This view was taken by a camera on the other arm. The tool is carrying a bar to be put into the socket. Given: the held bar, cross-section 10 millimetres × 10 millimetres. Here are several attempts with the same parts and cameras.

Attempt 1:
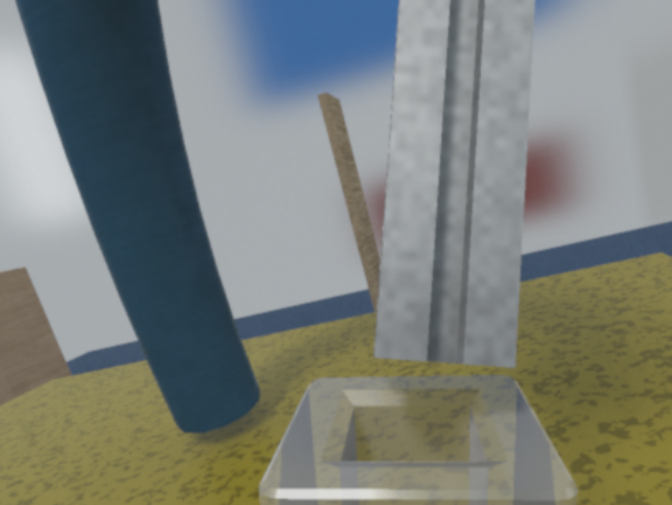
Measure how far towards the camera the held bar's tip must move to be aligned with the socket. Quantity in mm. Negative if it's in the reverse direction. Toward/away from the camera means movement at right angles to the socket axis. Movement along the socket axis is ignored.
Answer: 2.0

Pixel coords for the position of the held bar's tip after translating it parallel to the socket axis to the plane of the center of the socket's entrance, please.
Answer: (436, 409)

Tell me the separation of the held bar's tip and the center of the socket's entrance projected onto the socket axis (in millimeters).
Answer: 4.2

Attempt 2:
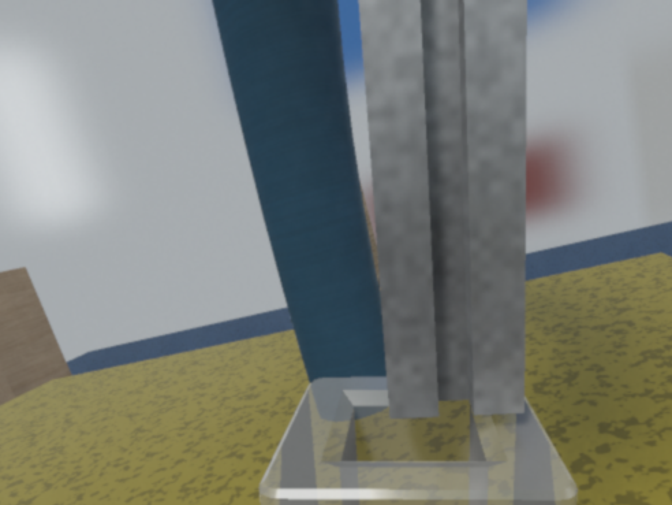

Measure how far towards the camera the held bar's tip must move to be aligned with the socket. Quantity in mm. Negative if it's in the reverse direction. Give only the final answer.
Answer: 3.1

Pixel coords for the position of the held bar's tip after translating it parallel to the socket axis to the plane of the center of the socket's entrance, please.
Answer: (449, 404)

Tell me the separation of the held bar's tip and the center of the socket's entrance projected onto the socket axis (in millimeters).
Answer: 1.3

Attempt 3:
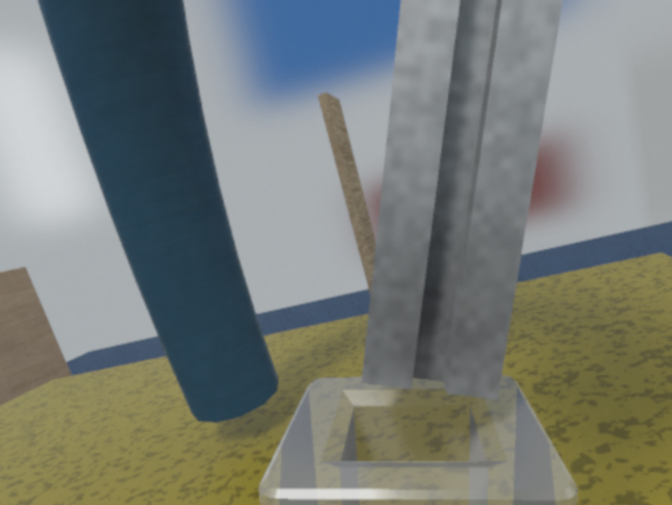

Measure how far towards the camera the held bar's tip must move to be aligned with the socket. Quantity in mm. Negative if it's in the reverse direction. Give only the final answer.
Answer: 2.5

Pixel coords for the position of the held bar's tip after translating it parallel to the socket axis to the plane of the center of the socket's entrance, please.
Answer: (426, 406)

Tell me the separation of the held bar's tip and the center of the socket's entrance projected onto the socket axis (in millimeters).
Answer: 3.1

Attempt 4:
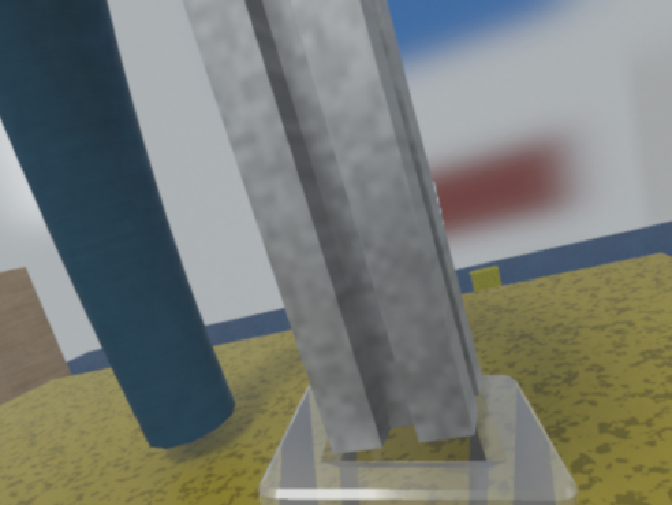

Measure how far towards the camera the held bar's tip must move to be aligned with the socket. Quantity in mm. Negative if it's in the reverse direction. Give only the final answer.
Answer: -1.6

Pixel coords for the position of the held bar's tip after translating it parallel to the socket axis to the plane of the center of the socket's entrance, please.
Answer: (414, 429)

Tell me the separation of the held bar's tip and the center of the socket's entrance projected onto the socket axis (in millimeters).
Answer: 1.4

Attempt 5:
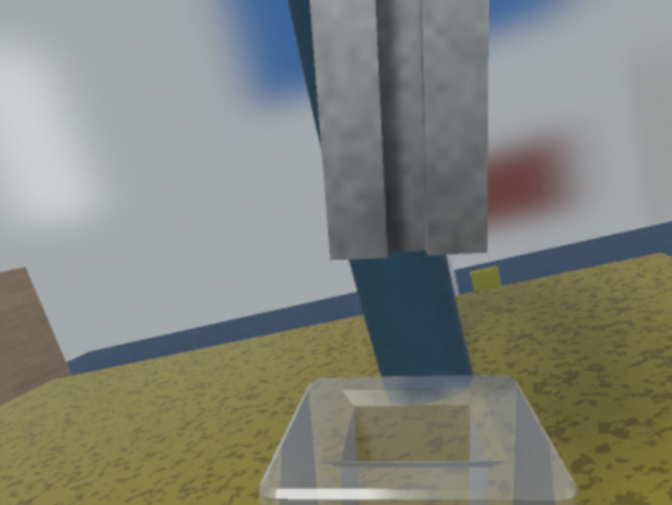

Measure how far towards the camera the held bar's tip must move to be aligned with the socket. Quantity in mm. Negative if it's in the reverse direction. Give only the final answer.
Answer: 0.2

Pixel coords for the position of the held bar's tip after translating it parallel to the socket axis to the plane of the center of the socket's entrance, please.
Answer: (411, 418)

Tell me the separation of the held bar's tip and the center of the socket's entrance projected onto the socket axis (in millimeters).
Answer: 13.7
